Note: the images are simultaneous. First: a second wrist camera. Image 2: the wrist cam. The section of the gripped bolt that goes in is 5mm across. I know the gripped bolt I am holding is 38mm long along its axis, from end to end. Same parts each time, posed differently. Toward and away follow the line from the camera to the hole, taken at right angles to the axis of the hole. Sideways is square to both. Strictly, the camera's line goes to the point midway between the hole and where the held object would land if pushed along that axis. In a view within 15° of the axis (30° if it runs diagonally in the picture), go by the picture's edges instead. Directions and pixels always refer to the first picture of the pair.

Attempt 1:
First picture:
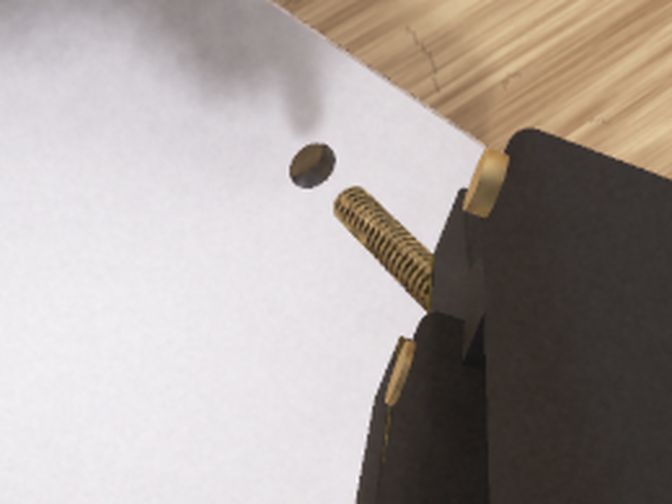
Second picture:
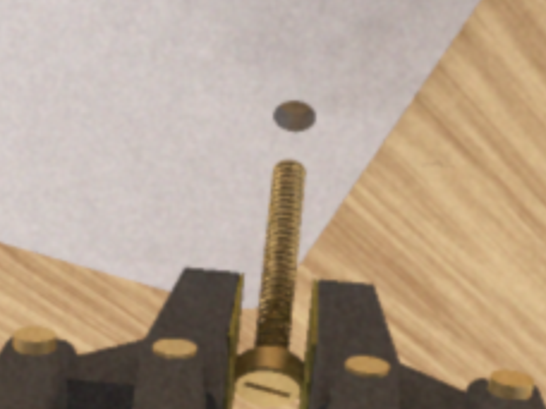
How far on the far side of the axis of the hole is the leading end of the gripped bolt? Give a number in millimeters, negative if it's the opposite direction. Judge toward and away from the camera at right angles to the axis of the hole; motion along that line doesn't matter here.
0.0
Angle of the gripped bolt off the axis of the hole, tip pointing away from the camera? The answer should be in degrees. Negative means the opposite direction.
0
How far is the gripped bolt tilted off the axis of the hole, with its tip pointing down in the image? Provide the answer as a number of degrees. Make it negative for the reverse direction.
0
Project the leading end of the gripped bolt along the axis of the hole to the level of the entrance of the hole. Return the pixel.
x=312, y=165

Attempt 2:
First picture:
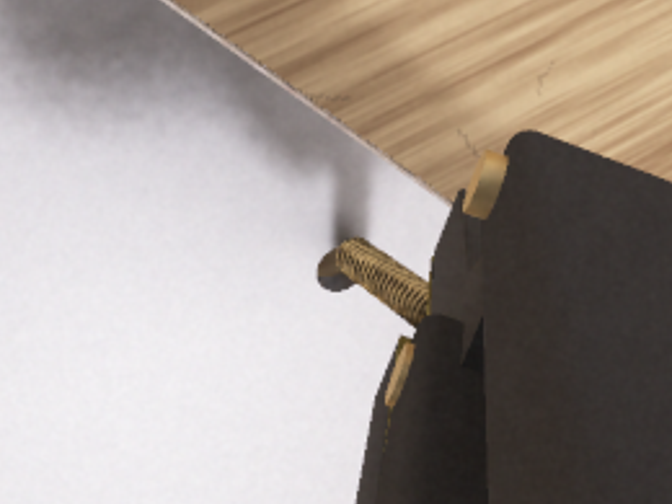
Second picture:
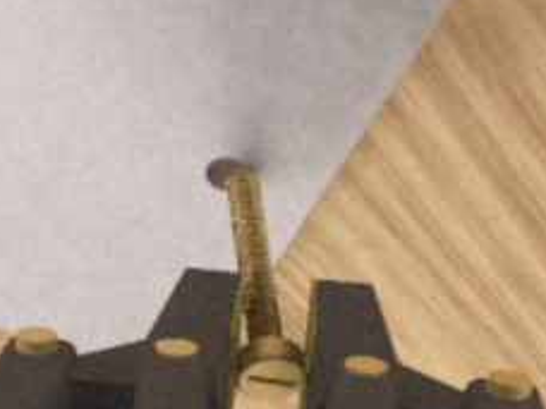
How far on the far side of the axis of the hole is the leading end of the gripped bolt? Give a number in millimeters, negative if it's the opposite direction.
-1.1
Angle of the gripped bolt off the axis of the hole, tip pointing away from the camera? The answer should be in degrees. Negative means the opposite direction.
6
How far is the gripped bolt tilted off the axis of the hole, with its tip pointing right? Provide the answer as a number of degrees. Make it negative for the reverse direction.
-9
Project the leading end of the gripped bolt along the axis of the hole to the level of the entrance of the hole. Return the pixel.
x=351, y=252
